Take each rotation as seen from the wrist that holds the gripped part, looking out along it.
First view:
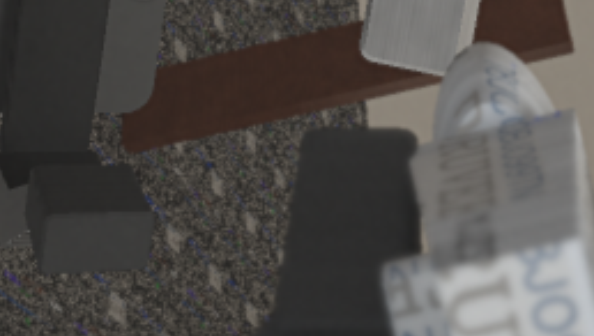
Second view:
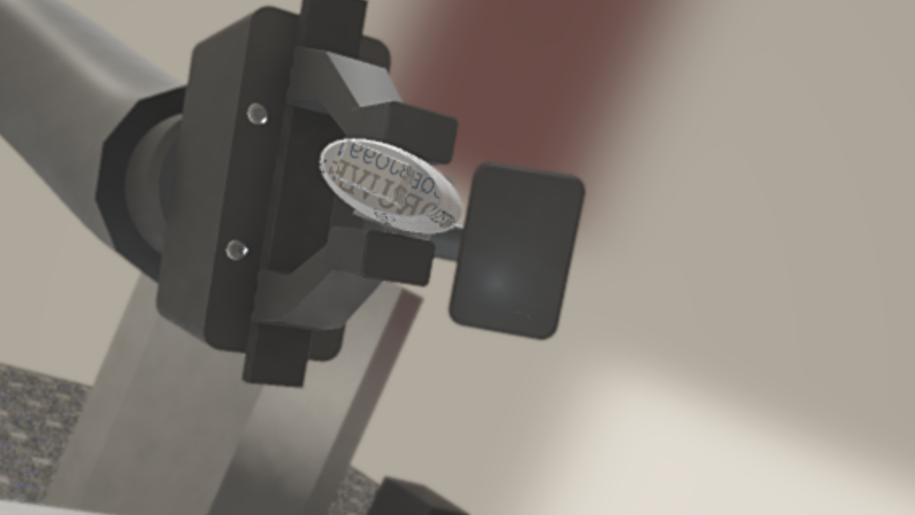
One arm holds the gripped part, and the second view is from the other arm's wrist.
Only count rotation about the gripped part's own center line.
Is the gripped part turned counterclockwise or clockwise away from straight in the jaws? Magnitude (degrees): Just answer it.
counterclockwise, 13.4 degrees
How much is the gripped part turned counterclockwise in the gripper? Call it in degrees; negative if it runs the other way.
+13.4
